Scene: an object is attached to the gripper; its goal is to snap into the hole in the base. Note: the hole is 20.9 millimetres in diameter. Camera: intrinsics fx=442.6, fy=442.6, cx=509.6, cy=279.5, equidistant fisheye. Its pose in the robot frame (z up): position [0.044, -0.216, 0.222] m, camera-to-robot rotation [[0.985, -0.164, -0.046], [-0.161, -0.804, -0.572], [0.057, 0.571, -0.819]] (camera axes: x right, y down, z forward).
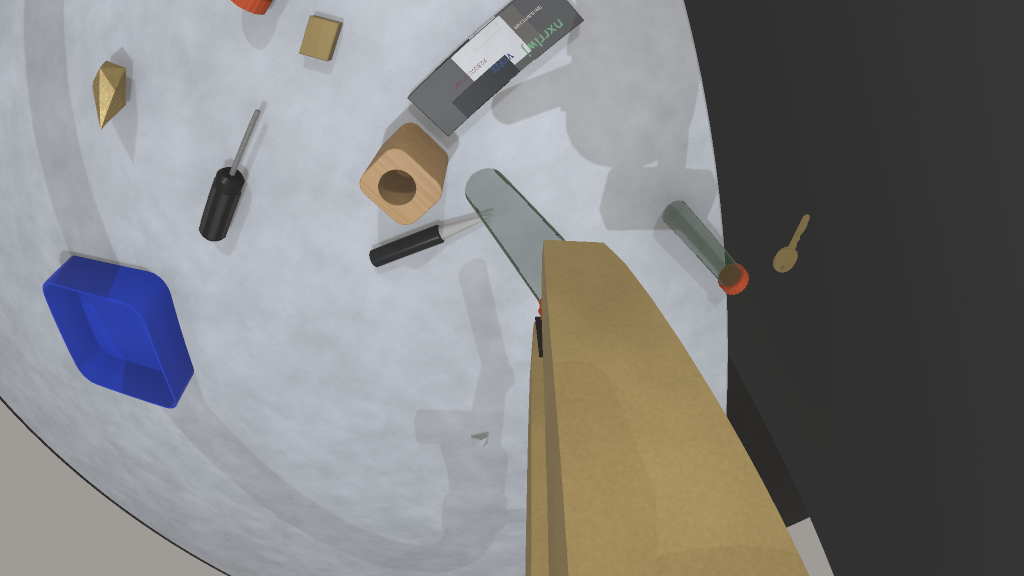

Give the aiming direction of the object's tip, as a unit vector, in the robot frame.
[-0.30, 0.08, -0.95]

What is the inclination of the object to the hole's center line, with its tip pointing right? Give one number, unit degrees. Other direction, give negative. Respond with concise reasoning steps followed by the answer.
Tip at [485, 187]
50 mm back along its center line: [528, 240]
If it were straight, that would be at [486, 241]
The difference has a component of 41.9 px right
At about 2.7 px/mm, that's 41.9 / 2.7 = 15.5 mm
Its tail end leans asin(15.5 / 50) = 18° that way, so its tip points left
Final answer: -18

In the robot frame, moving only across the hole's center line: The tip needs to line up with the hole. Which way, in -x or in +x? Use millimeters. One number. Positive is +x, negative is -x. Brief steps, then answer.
Move right ≈ -42.5 mm, along [0.90, -0.43, 0.00]
Move away from the camera ≈ 22.3 mm, along [-0.43, -0.90, 0.00]
x: -42.5 × 0.9 + 22.3 × -0.43 = -47.8 mm
Final answer: -47.8

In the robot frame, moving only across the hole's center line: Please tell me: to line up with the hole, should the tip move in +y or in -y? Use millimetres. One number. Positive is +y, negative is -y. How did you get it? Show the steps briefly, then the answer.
Move right ≈ -42.5 mm, along [0.90, -0.43, 0.00]
Move away from the camera ≈ 22.3 mm, along [-0.43, -0.90, 0.00]
y: -42.5 × -0.43 + 22.3 × -0.9 = -1.8 mm
Final answer: -1.8

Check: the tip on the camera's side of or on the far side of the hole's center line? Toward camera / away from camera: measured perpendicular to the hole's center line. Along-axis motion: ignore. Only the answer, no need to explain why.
camera's side

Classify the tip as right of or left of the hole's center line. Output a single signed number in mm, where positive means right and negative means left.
+42.5

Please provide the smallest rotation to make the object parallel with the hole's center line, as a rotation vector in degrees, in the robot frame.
[-5, -18, 0]

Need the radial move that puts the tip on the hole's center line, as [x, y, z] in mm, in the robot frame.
[-48.0, -2.1, 0.0]

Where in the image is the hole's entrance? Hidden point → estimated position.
[397, 187]

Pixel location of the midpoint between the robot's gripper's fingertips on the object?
[565, 286]

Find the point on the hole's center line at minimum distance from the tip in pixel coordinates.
[387, 210]

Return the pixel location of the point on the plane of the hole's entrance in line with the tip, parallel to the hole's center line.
[484, 166]
